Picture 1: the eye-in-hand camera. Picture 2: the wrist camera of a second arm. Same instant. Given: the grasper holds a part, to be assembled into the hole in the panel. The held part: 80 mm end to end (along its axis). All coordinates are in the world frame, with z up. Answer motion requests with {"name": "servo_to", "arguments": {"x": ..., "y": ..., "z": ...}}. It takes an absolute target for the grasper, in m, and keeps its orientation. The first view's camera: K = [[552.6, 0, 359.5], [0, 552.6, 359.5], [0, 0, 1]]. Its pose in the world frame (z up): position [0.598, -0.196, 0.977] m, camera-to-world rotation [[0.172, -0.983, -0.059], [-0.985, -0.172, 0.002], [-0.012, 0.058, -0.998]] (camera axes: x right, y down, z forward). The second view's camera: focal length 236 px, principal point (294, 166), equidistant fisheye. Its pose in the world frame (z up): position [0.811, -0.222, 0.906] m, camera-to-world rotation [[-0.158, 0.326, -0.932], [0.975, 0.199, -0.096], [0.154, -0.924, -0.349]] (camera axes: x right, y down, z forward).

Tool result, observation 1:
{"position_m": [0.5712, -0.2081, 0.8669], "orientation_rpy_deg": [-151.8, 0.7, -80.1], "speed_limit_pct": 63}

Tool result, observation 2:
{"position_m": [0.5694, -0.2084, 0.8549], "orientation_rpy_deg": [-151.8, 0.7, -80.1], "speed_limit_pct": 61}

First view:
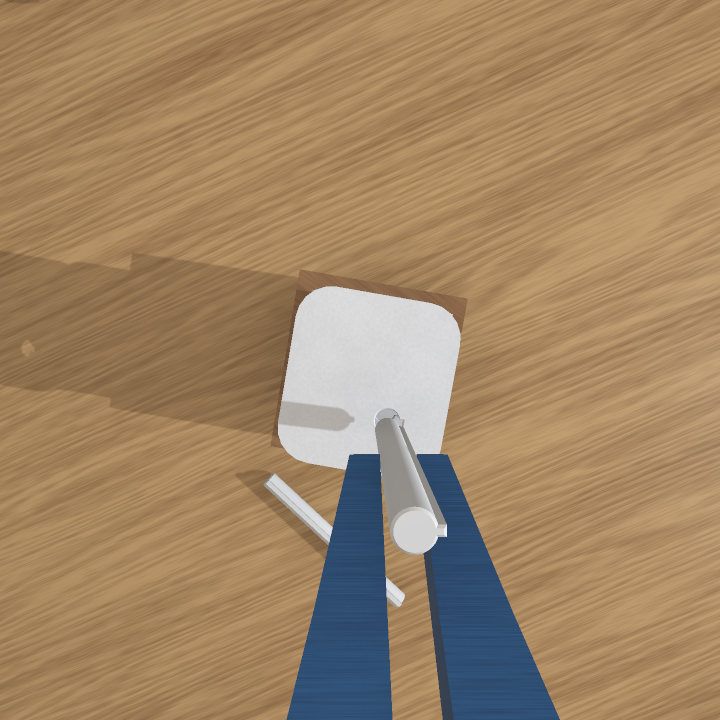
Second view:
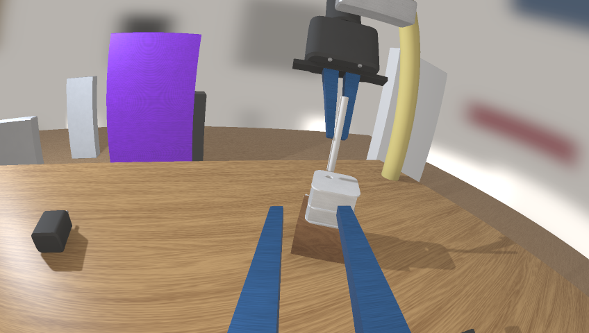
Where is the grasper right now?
[0.5694, -0.2084, 0.8549]
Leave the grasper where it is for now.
{"name": "servo_to", "arguments": {"x": 0.5694, "y": -0.2084, "z": 0.8549}}
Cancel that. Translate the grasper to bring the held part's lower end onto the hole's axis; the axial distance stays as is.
{"name": "servo_to", "arguments": {"x": 0.5707, "y": -0.2084, "z": 0.8549}}
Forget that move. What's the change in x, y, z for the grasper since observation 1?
[-0.0018, -0.0003, -0.0120]
